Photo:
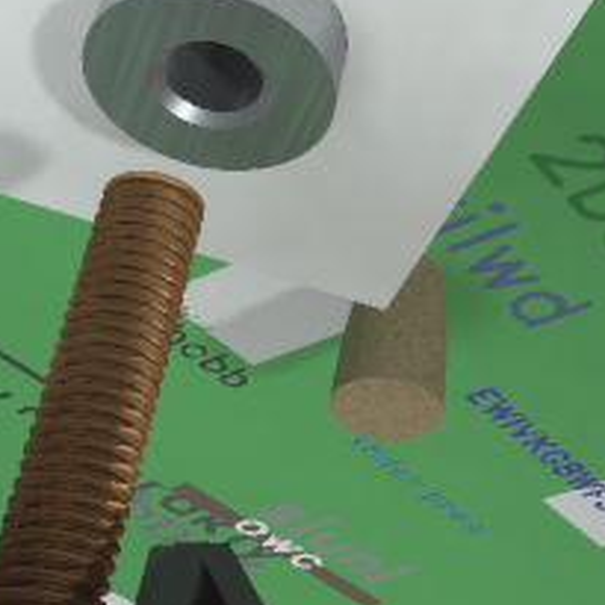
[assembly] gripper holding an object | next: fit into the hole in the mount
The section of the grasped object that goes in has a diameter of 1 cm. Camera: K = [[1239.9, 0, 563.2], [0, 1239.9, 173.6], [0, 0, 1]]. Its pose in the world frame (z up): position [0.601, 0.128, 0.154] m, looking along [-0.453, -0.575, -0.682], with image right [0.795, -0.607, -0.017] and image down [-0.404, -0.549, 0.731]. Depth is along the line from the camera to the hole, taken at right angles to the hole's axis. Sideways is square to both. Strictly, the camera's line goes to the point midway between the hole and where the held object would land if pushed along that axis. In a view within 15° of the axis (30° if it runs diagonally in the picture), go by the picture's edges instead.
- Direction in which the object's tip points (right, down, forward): [0.03, -0.80, 0.60]

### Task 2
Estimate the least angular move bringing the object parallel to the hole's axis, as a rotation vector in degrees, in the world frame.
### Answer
[-5, 5, 0]

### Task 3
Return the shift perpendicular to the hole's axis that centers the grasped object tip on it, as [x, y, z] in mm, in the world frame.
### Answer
[1.6, -1.3, 0.0]
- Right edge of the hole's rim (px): (259, 100)

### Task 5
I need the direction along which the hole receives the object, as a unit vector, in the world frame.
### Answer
[0.00, 0.00, -1.00]

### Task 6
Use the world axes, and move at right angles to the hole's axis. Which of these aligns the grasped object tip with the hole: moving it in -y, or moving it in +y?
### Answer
-y
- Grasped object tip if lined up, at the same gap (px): (176, 198)
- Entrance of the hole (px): (210, 85)

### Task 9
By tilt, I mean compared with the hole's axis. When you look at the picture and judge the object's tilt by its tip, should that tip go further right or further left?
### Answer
The tip should go further right.
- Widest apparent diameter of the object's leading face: 101 px
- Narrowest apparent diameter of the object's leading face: 52 px

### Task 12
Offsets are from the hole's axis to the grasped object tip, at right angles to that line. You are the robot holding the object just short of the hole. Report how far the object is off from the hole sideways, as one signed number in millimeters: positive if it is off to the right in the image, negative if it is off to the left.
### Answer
-2 mm
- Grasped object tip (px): (155, 197)
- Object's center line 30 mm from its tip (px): (75, 486)
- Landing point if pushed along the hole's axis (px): (192, 85)

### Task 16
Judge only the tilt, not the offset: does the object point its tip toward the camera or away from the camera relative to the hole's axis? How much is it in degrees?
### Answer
Toward, 6 degrees
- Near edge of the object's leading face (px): (163, 171)
